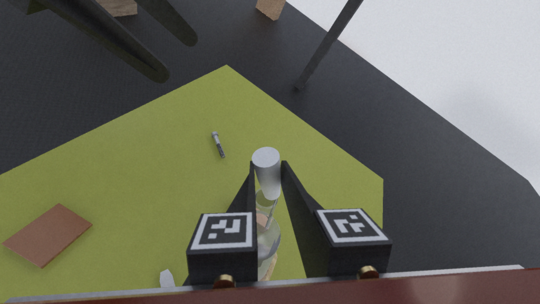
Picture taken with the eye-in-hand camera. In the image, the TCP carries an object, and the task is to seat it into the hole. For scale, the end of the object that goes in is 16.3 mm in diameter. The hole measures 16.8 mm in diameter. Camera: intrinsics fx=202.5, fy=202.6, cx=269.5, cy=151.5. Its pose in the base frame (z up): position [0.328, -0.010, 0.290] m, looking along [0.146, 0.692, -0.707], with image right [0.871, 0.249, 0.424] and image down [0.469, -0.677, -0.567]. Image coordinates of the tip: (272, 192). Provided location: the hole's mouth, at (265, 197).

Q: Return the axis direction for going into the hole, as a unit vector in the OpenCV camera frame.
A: [-0.16, 0.71, 0.69]
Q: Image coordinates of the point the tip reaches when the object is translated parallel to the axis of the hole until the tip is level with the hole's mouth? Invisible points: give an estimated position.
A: (269, 201)
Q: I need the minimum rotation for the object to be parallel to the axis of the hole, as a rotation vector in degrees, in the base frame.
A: [-5, 14, -2]
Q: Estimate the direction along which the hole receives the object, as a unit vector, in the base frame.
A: [0.29, -0.04, -0.95]
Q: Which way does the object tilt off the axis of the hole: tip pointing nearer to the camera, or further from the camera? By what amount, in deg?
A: 5° further
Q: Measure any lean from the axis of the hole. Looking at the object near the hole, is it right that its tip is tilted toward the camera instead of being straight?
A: No
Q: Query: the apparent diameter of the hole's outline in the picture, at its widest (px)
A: 21
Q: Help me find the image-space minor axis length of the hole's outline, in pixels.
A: 18
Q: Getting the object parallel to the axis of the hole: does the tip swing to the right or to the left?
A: left
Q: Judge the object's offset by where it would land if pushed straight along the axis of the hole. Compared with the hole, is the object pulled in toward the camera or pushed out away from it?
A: Pulled in
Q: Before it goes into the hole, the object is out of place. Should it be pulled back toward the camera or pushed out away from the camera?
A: Pushed out
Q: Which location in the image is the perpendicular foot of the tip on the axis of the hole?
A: (267, 189)
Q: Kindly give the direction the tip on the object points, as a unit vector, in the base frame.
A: [0.52, 0.05, -0.85]
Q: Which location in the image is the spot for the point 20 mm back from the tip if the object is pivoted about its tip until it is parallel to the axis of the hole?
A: (276, 176)
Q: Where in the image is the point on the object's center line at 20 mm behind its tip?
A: (269, 176)
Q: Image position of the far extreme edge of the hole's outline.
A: (267, 189)
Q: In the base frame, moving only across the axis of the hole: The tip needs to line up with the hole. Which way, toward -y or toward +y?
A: +y
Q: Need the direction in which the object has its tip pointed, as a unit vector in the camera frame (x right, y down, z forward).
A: [0.10, 0.69, 0.71]
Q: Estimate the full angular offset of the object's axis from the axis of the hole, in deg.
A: 15
